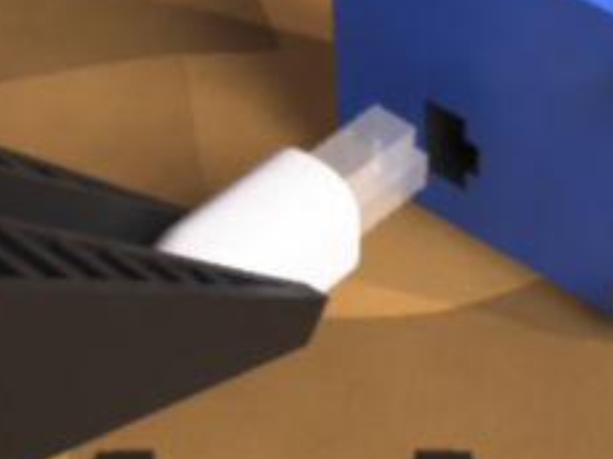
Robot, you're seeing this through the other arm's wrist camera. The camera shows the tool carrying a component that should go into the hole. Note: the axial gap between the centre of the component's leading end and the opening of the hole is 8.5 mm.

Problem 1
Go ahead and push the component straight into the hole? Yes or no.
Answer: No. Roll the component 2.5° anticlockwise, as seen from its back end. Shift the component 0.3 cm toward the bottom of the picture and 0.2 cm away from the viewer. Then push it straight in.
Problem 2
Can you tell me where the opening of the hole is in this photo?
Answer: (445, 144)
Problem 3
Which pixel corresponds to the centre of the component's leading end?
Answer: (395, 149)
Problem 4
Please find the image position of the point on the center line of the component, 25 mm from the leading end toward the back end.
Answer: (262, 250)
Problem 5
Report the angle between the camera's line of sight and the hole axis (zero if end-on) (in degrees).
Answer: 53.8°
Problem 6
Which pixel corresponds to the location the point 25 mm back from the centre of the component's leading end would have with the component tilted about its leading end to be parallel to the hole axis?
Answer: (262, 250)
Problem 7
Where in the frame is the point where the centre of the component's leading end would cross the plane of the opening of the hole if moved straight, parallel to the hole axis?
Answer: (437, 117)
